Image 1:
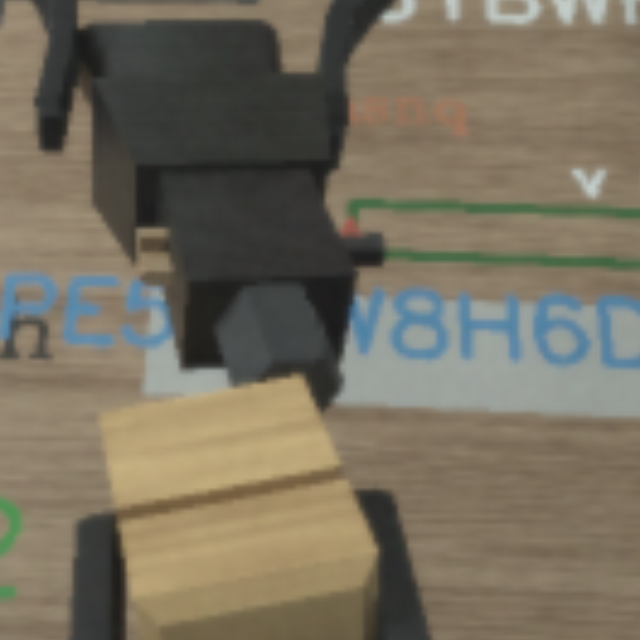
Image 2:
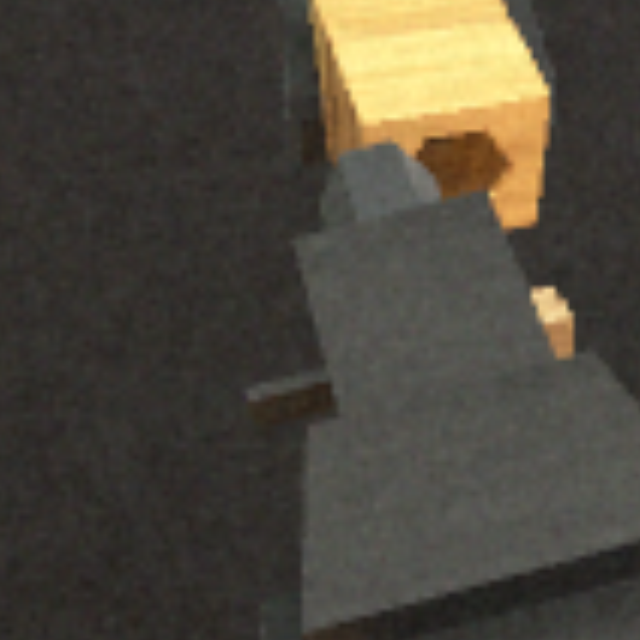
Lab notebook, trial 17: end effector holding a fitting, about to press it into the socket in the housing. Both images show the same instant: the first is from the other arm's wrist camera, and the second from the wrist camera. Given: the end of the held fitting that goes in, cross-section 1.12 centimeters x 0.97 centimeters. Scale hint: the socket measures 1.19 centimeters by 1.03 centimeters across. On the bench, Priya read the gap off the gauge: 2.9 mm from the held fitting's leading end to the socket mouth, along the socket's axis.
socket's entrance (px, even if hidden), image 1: (208, 463)
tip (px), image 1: (292, 394)
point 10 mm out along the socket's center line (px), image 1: (189, 399)
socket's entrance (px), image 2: (453, 177)
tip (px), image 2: (372, 179)
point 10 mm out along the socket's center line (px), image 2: (482, 244)
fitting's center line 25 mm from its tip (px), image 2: (434, 365)
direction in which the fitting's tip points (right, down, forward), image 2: [-0.24, -0.74, 0.63]
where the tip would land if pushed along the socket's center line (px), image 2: (365, 160)
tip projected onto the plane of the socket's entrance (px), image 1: (300, 413)
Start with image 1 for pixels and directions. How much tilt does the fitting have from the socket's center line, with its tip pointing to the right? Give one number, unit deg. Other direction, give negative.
-2
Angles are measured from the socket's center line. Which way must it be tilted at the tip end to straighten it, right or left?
right
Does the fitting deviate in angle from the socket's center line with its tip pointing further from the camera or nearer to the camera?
further
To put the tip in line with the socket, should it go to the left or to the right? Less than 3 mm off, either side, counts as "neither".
left
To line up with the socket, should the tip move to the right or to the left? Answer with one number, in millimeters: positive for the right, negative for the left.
-10
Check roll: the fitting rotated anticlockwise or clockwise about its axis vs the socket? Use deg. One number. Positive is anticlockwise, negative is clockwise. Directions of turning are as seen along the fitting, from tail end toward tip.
9
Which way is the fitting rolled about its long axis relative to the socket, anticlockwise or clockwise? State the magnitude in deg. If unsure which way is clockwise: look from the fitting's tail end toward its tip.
9° anticlockwise
